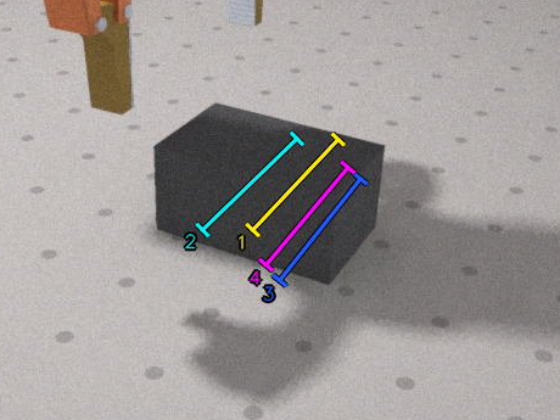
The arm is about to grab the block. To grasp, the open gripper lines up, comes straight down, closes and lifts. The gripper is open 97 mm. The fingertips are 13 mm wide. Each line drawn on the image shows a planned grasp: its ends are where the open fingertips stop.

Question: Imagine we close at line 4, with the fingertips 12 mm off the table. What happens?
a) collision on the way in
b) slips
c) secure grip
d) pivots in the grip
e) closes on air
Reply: c
